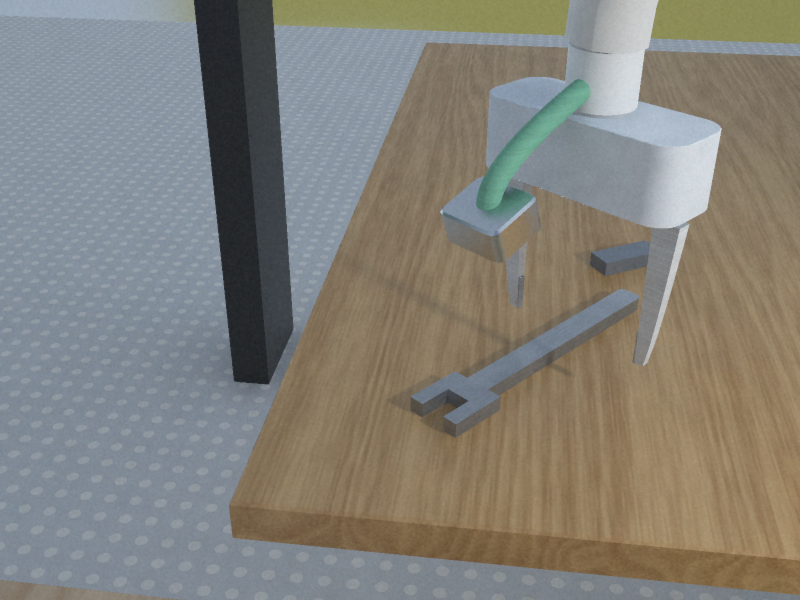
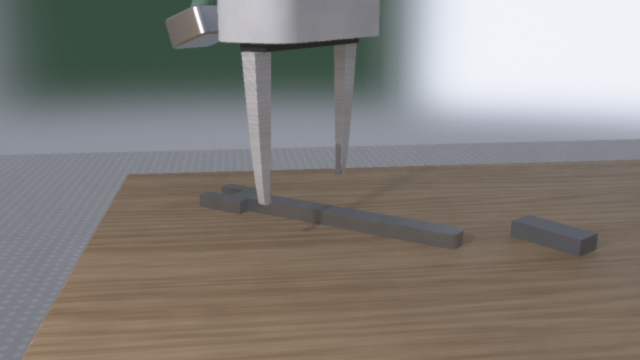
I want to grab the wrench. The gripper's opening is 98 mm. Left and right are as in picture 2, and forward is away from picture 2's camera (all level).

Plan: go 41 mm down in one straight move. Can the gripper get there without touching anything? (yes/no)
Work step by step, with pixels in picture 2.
Path of the gripper's tip: (305, 187) to (305, 238)
Height above the table: 34 mm to -6 mm
After 35 mm, a finger hits the table at (335, 214).
Answer: no
